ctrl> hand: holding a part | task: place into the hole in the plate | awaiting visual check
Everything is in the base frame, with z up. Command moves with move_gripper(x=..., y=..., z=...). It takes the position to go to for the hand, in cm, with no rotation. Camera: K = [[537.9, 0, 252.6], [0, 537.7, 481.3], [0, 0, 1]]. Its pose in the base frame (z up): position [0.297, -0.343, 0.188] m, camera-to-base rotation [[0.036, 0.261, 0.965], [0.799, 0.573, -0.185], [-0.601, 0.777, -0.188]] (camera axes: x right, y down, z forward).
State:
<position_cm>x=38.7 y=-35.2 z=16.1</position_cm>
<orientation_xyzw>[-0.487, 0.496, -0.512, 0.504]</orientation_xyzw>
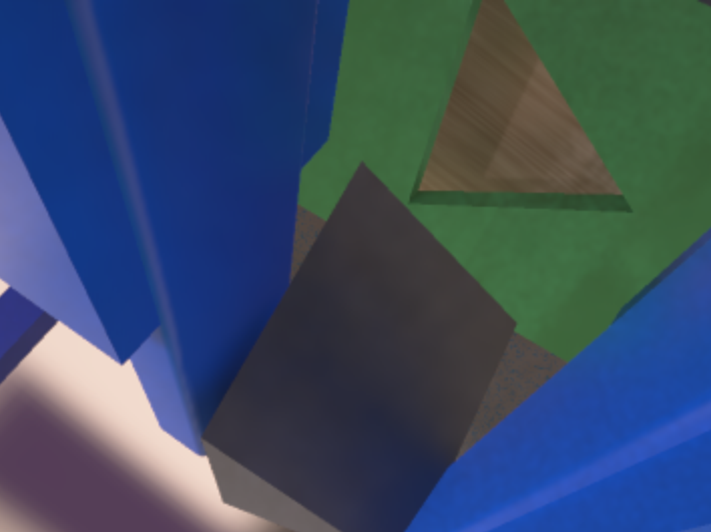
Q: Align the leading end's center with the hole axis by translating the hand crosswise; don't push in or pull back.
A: move_gripper(x=38.6, y=-35.2, z=16.1)
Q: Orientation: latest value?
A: [-0.487, 0.496, -0.512, 0.504]
